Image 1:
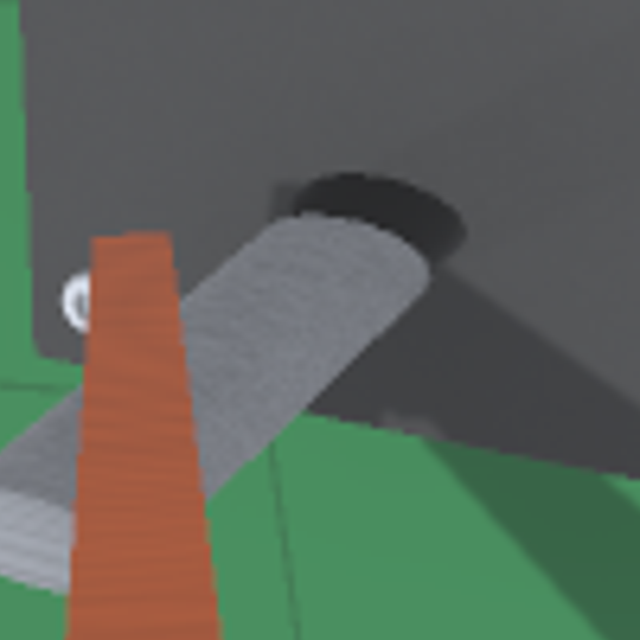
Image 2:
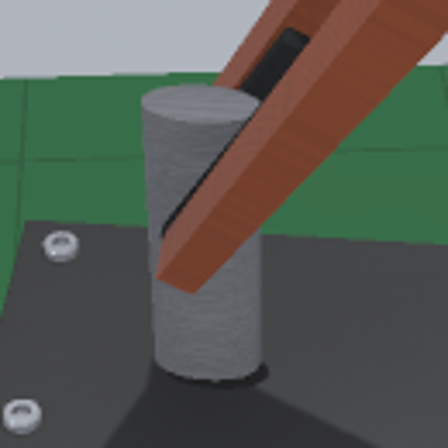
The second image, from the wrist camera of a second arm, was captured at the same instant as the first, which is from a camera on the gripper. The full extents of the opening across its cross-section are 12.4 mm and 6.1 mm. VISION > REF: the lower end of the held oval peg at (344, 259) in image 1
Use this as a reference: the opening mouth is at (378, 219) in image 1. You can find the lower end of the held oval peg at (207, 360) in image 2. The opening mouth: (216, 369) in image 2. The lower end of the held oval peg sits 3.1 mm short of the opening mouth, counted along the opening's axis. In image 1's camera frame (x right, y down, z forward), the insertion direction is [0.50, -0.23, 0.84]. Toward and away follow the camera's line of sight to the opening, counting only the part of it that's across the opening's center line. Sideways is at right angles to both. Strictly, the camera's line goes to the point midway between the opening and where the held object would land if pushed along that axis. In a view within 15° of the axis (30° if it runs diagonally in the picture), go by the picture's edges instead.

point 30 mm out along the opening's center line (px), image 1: (151, 406)
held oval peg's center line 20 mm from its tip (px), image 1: (196, 393)
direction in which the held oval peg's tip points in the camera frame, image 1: [0.50, -0.26, 0.83]
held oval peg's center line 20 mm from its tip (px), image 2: (204, 236)
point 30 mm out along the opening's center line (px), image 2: (214, 173)
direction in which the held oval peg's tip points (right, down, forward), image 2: [0.02, 0.69, 0.72]
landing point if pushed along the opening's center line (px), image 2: (207, 379)
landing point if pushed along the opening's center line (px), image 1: (365, 241)
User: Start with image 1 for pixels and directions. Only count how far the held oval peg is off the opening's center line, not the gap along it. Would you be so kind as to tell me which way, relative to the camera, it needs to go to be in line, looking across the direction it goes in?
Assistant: Toward the camera
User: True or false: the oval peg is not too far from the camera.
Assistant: False
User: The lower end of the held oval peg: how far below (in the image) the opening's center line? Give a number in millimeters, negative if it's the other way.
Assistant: 1
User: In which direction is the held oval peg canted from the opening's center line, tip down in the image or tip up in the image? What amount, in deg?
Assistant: 1.4 degrees up
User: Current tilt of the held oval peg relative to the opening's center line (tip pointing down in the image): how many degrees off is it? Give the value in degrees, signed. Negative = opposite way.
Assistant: -1.4
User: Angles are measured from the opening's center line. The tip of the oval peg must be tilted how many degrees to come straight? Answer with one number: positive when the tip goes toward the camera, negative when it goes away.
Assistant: -1.6°
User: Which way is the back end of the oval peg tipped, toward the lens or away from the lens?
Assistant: Away from the lens
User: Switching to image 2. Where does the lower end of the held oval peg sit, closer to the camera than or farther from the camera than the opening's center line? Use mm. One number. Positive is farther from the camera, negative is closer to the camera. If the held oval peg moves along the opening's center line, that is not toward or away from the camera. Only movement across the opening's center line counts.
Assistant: -2
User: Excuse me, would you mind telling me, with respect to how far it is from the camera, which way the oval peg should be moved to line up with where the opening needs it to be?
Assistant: Farther from the camera
